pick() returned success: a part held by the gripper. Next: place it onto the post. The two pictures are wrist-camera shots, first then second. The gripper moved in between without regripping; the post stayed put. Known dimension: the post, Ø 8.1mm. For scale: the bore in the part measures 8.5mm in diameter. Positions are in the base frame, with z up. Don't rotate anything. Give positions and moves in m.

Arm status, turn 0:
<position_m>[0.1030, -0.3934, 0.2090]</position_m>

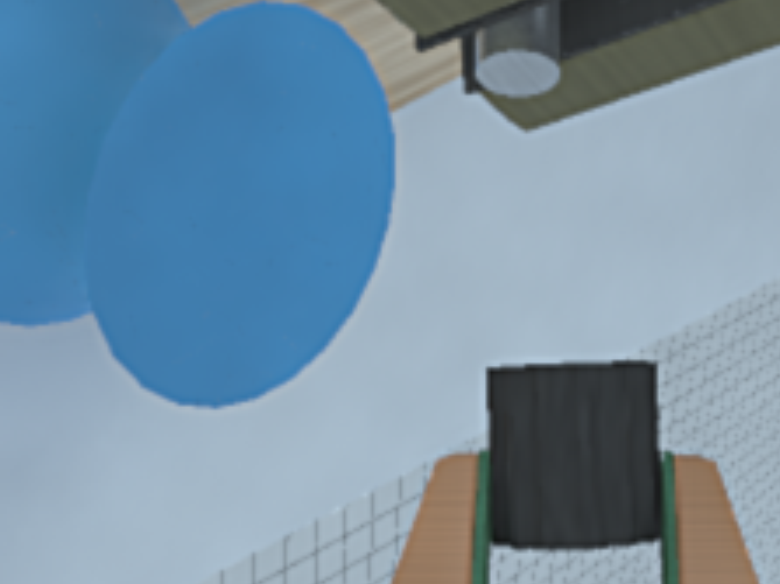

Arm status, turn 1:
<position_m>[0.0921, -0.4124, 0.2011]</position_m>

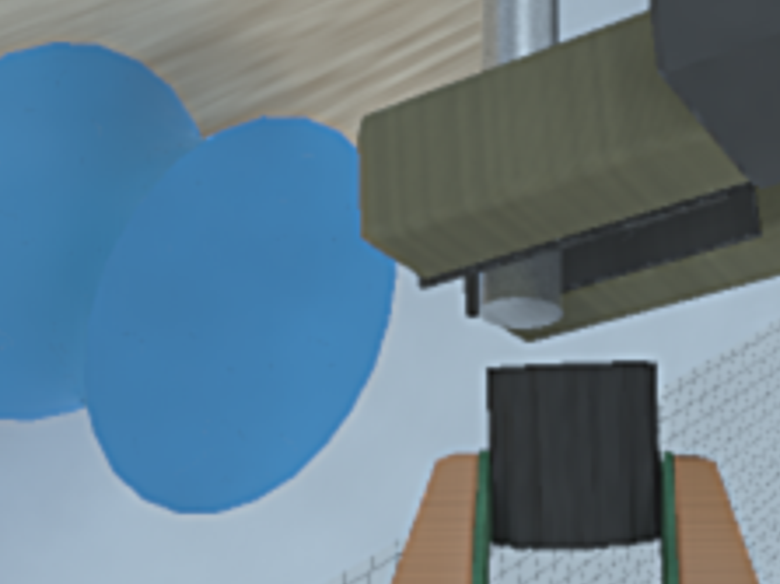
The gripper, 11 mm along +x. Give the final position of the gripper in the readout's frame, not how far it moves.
[0.1031, -0.4124, 0.2011]
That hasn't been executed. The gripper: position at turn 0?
[0.1030, -0.3934, 0.2090]
